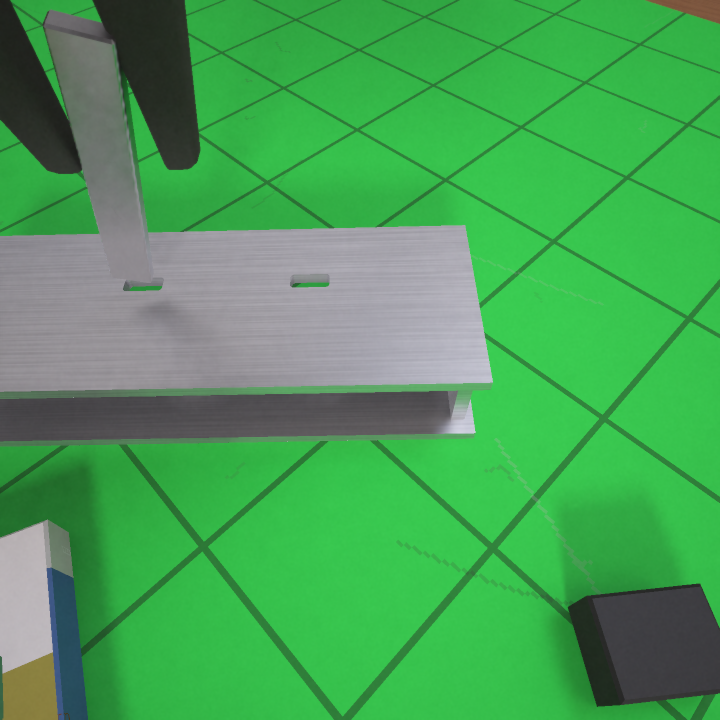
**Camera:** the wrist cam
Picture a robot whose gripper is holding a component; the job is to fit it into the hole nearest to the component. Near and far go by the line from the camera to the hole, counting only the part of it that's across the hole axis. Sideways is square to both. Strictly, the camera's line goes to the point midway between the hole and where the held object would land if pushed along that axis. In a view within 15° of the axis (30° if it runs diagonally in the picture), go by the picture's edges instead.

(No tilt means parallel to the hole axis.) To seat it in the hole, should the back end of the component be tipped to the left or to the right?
left

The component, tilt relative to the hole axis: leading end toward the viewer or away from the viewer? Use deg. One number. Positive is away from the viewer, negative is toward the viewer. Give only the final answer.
18

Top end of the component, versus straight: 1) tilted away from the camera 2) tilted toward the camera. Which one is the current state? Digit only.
2

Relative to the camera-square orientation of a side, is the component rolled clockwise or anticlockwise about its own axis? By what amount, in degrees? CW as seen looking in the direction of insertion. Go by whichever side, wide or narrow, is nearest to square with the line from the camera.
20 degrees clockwise

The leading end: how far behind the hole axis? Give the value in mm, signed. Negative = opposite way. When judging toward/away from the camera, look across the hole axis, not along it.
-3

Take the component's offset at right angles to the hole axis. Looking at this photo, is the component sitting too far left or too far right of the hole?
It's sitting too far left.

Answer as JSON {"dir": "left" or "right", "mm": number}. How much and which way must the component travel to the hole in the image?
{"dir": "right", "mm": 1}
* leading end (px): [132, 274]
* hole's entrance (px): [143, 284]
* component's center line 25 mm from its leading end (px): [116, 193]
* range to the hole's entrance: 12.5 cm
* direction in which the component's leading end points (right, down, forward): [-0.27, 0.39, 0.88]
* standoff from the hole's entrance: 6 mm
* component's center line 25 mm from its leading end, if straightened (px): [76, 170]
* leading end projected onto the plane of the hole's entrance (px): [142, 293]
